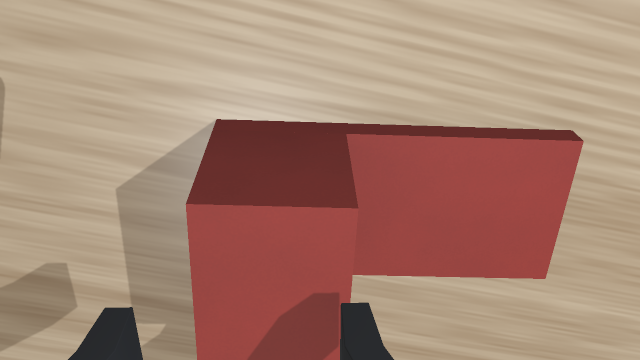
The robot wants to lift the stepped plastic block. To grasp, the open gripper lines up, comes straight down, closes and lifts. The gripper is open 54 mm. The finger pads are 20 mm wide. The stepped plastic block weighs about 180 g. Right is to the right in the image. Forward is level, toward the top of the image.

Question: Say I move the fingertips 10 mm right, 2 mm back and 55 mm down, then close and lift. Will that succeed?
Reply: Yes

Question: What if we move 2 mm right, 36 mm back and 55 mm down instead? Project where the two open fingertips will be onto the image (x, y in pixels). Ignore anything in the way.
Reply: (193, 306) and (335, 304)

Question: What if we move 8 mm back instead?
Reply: (142, 358) and (339, 354)
